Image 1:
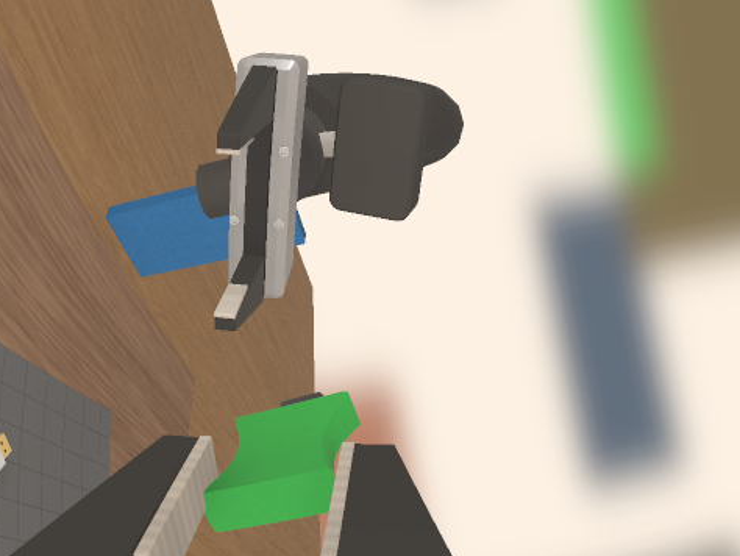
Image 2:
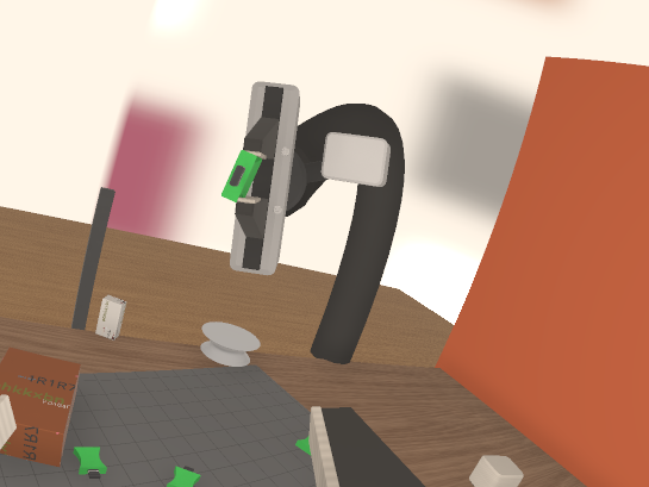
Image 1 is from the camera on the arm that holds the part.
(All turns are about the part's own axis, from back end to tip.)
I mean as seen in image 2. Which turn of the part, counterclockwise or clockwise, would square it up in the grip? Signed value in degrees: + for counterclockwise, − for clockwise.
17
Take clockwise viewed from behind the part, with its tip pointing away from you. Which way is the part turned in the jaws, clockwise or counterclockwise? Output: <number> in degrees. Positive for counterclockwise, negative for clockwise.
17
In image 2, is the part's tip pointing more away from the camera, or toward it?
toward
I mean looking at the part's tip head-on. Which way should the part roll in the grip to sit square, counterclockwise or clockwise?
counterclockwise
